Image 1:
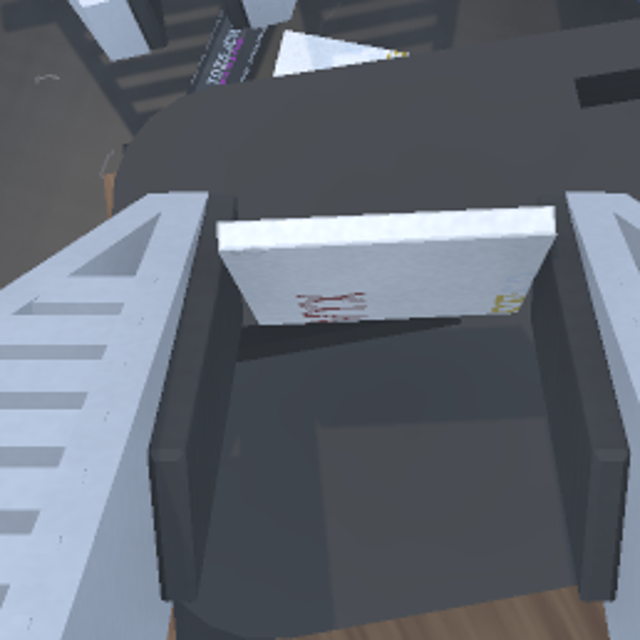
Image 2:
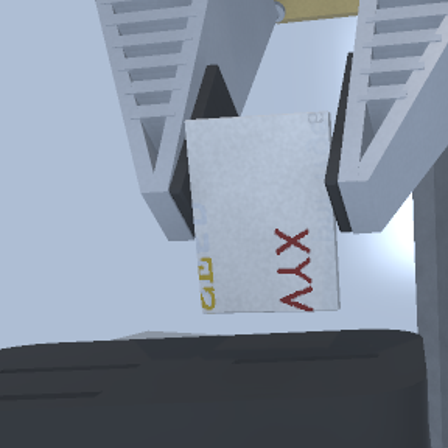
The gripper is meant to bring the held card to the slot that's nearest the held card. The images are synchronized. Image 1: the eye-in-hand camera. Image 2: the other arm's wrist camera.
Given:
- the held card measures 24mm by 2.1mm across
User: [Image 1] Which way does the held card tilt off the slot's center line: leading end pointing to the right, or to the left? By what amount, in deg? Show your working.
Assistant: Leading end at (388,308)
30 mm back along its center line: (386,234)
If it were straight, that would be at (389,234)
The difference has a component of 3.3 px to the left
At about 13.83 px/mm, that's 3.3 / 13.83 = 0.2 mm
Its back end leans asin(0.2 / 30) = 0° that way
Answer: 0°

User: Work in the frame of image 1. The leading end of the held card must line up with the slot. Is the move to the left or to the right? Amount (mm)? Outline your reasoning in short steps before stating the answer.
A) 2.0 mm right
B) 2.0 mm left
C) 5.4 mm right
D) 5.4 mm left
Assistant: Leading end at (388,308), slot at (333,328)
Gap along the axis ≈ 8.4 mm
Pushed straight in, it lands at (387,323)
Its miss has a component of 54.2 px to the right
Scale that way ≈ 10.02 px/mm
Offset = 54.2 / 10.02 = 5.4 mm
Answer: D

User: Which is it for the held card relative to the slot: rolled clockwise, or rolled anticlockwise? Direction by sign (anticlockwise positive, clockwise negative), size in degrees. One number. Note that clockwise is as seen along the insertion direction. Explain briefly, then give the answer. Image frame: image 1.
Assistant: Across its leading end, its midline runs from (260,314) to (515,302)
Matched to the slot, that would run from (261,330) to (513,286)
So it's rolled about 7° clockwise
Answer: -7

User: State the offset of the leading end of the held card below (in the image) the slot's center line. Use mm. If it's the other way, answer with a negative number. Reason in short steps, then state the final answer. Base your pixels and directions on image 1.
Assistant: Leading end at (388,308), slot at (333,328)
Gap along the axis ≈ 8.4 mm
Pushed straight in, it lands at (387,323)
Its miss has a component of 5.2 px toward the top of the picture
Scale that way ≈ 10.06 px/mm
Offset = 5.2 / 10.06 = 0.5 mm
Answer: -0.5

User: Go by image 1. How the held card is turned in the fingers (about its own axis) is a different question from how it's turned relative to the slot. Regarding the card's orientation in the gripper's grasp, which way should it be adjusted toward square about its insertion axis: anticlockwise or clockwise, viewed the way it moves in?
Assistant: Clockwise

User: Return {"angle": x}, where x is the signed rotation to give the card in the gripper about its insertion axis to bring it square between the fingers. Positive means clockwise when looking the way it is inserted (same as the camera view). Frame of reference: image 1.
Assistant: {"angle": 3}
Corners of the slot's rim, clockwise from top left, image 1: (205,332), (455,290), (461,323), (209,367)
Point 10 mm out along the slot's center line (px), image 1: (329,310)
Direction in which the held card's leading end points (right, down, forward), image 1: [0.01, 0.34, 0.94]
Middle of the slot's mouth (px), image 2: (305,358)
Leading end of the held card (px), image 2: (270,311)
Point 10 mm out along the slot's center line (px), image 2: (301,301)
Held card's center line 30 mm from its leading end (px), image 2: (257,128)
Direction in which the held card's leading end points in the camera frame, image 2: [0.05, 0.97, 0.25]
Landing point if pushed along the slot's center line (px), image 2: (274,359)

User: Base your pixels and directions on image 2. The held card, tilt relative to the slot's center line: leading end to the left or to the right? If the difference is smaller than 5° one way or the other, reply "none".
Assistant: none

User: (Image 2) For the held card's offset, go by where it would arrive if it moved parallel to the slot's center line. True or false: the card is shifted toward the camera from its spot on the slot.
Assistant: False
